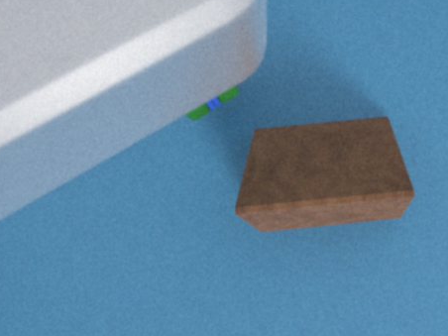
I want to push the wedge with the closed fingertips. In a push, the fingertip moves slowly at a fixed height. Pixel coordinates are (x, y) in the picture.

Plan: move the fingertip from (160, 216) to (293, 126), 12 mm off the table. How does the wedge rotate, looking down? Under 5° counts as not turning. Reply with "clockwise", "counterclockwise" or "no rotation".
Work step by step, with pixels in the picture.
In the picture, it goes mostly right.
The center of mass is at (325, 179).
The push's line passes above the center of mass.
Pushing right, above the center of mass, turns it clockwise.
Answer: clockwise
